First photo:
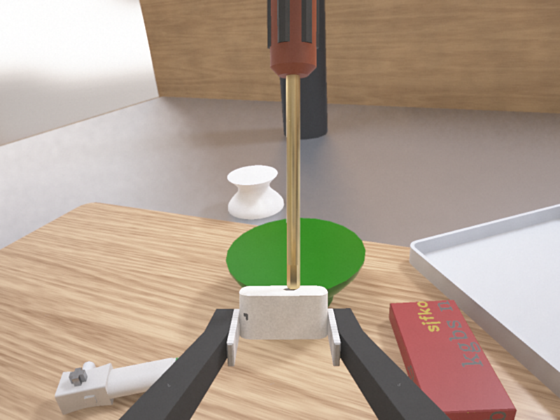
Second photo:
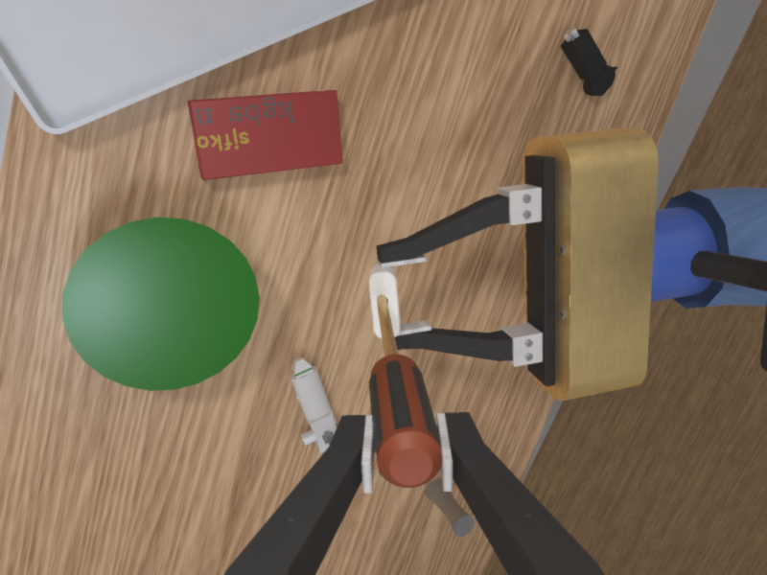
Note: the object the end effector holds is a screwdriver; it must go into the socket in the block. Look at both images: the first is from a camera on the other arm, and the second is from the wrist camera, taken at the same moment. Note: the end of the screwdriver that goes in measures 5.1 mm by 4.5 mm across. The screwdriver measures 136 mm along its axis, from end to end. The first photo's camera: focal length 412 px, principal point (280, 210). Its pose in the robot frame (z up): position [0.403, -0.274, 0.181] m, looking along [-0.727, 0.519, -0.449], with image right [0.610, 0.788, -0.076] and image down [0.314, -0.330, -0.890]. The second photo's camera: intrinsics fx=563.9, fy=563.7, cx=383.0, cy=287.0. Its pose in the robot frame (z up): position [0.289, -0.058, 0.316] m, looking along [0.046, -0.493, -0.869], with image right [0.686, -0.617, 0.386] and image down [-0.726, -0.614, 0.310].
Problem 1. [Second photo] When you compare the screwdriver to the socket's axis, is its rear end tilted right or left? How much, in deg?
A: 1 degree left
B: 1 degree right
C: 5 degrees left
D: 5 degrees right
D
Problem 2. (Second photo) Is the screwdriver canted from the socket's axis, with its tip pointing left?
Yes
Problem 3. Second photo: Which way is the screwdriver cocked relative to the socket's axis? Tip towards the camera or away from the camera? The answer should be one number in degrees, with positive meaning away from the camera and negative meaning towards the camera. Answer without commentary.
+1
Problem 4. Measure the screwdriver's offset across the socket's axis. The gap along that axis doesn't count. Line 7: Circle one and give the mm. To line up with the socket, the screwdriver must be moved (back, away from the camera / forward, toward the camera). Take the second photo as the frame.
Back, away from the camera, 1.4 mm
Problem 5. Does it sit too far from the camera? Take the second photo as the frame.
No.
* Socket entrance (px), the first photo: (289, 289)
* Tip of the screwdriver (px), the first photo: (293, 288)
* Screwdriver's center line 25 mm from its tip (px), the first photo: (293, 226)
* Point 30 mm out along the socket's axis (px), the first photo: (289, 213)
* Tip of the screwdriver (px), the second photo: (381, 298)
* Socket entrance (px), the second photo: (383, 301)
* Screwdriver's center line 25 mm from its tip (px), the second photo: (384, 316)
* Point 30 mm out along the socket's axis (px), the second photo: (381, 324)
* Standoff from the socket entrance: 0.3 mm
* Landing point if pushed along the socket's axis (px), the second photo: (381, 298)
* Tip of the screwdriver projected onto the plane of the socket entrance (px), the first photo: (293, 288)
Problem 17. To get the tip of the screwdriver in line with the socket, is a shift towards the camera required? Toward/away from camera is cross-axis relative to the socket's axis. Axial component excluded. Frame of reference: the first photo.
Yes
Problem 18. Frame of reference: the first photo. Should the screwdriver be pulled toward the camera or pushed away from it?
pulled
